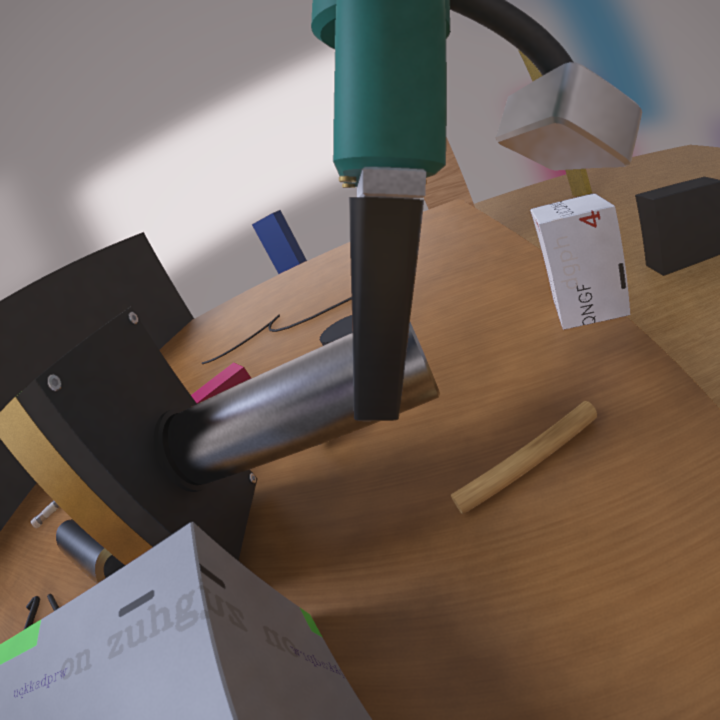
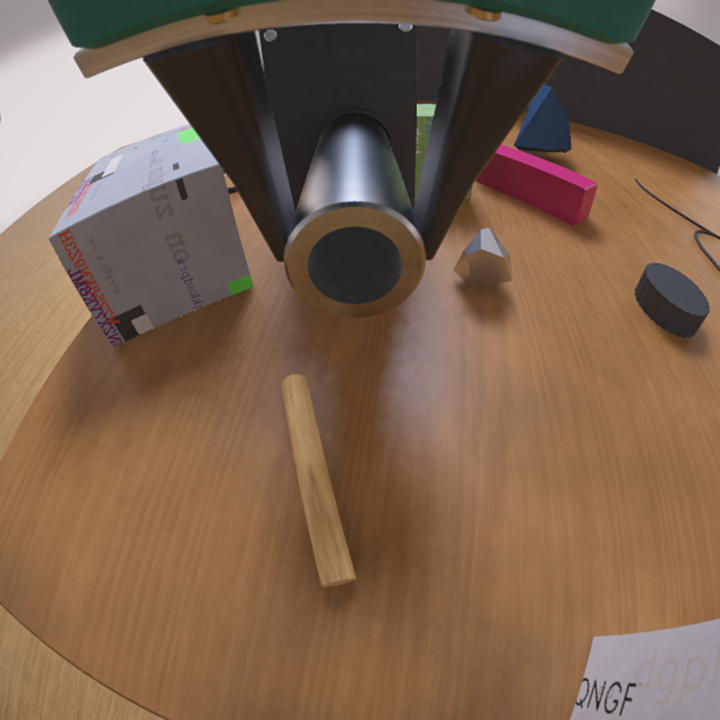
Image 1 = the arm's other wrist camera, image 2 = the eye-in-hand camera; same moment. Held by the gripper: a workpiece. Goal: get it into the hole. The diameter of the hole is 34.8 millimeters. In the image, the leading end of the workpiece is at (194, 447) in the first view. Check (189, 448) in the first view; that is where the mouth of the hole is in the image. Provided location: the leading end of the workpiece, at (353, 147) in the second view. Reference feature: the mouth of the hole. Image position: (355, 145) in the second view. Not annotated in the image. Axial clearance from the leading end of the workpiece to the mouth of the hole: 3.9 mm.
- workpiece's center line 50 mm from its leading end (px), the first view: (287, 410)
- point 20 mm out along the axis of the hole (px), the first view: (222, 435)
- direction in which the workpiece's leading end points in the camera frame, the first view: [-0.91, 0.39, 0.16]
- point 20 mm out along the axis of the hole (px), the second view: (356, 156)
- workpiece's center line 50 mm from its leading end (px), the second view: (354, 182)
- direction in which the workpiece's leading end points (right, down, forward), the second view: [-0.02, -0.75, 0.66]
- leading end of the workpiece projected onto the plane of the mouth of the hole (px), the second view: (353, 145)
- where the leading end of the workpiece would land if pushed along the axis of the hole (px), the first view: (189, 449)
